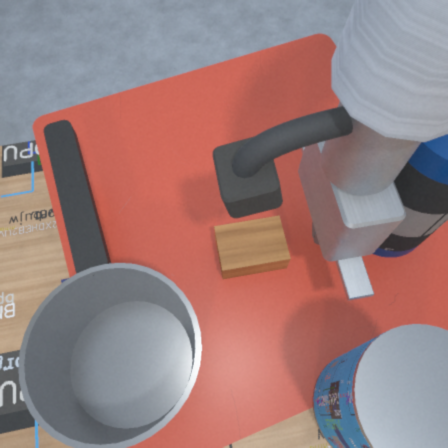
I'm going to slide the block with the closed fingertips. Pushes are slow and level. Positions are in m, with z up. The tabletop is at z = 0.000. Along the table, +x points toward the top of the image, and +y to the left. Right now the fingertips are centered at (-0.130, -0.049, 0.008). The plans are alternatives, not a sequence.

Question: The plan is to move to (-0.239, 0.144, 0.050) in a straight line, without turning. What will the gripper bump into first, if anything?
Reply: The block

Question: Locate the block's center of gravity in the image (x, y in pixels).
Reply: (250, 247)

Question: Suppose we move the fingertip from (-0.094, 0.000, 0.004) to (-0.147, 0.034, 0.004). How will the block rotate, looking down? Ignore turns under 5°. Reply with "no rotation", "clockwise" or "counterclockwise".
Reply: counterclockwise

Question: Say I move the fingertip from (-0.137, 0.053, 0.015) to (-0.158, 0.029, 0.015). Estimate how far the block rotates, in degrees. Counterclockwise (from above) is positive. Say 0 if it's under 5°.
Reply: 18

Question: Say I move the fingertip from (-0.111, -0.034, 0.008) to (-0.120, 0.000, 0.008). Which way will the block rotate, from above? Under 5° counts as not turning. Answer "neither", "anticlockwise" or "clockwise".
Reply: anticlockwise

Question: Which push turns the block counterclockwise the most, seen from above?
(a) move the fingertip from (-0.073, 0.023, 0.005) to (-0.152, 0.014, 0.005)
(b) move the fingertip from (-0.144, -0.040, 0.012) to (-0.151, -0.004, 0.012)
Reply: (a)

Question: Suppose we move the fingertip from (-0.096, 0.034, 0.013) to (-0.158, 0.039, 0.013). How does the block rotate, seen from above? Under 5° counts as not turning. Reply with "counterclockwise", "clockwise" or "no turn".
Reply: counterclockwise
